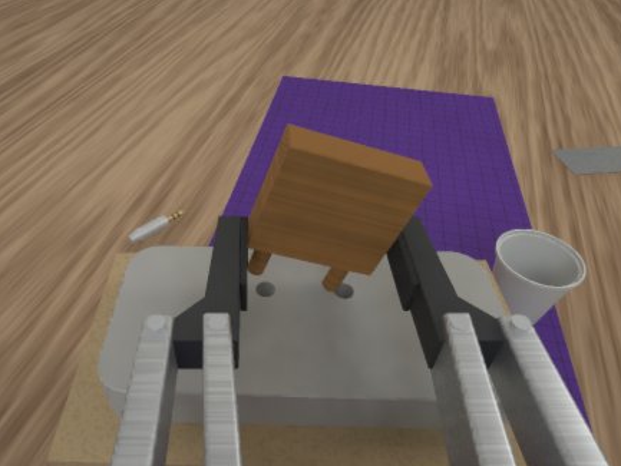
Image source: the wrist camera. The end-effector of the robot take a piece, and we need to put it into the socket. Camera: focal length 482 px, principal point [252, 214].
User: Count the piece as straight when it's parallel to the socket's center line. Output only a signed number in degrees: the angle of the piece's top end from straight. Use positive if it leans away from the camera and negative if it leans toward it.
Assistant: 3.2
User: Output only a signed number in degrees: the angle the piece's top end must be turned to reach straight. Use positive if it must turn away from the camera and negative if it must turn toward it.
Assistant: -3.2
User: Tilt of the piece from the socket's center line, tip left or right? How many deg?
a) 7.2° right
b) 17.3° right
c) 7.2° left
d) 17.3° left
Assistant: d
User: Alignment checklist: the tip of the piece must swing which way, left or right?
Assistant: right
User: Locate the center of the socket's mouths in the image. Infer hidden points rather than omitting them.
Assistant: [304, 290]
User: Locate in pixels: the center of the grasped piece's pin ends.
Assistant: [292, 278]
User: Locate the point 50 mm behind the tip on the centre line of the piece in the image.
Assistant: [355, 163]
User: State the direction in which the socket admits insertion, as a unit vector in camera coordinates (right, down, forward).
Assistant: [0.00, 0.76, 0.65]
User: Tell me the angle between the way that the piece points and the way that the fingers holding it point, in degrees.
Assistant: 90.6°
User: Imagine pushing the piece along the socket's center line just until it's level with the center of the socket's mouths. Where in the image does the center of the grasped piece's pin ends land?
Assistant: [291, 288]
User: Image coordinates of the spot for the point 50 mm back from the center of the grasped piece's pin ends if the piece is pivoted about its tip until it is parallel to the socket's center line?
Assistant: [302, 157]
